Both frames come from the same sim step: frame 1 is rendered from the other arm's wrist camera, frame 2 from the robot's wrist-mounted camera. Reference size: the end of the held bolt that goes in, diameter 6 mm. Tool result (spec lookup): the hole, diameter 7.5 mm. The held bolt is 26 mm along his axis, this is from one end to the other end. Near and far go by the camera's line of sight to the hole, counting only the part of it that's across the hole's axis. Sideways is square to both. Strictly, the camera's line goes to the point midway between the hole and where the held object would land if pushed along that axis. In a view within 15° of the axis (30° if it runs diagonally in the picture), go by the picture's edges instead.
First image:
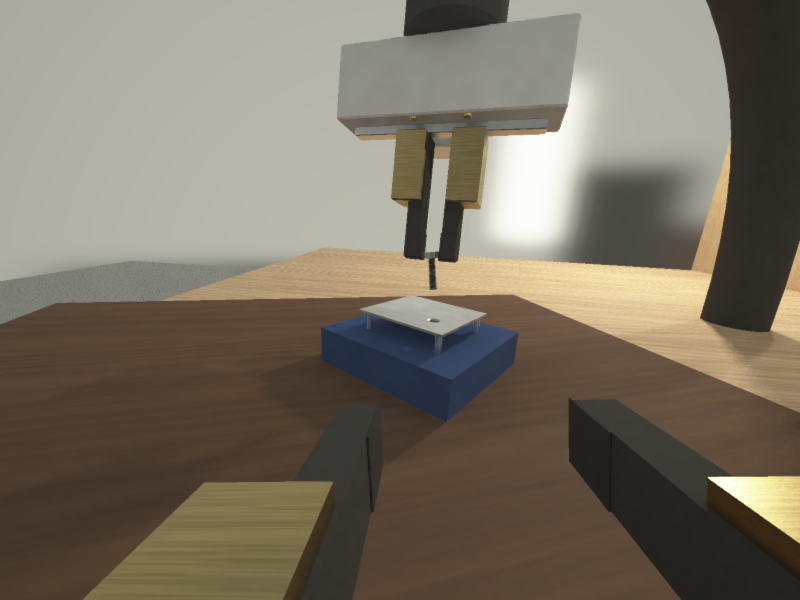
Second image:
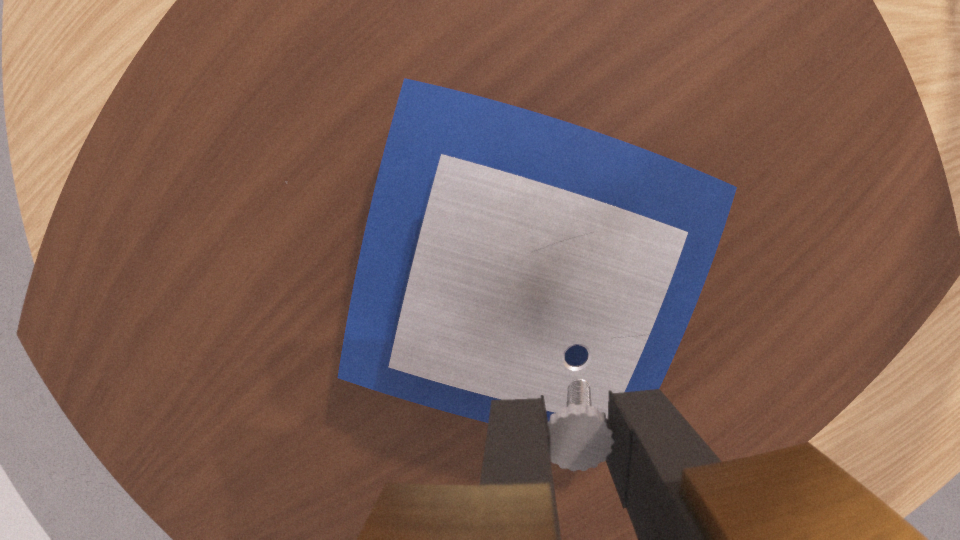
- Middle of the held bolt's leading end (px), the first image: [433, 289]
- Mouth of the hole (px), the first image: [433, 320]
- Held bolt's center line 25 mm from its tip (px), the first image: [431, 253]
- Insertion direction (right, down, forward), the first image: [-0.05, 0.96, 0.27]
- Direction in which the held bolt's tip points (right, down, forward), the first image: [0.07, 0.99, 0.14]
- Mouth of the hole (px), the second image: [576, 357]
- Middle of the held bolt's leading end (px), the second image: [579, 388]
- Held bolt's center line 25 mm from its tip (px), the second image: [578, 440]
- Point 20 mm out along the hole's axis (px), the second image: [588, 389]
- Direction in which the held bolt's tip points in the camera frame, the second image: [0.20, -0.17, 0.96]
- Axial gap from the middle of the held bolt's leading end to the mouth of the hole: 21.9 mm
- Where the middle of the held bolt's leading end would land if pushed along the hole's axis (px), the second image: [567, 352]
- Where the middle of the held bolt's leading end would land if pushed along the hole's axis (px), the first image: [430, 319]
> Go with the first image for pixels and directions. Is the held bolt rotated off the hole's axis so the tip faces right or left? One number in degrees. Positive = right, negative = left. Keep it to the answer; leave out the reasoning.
8
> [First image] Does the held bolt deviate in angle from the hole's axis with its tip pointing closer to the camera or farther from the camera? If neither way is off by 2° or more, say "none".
Closer
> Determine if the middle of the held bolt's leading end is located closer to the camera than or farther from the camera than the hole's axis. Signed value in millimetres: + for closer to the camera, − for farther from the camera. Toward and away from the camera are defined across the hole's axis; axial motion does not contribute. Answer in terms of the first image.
-2.3
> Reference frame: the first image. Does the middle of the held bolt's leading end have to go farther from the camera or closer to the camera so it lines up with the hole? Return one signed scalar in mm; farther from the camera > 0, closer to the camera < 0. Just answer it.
-2.3
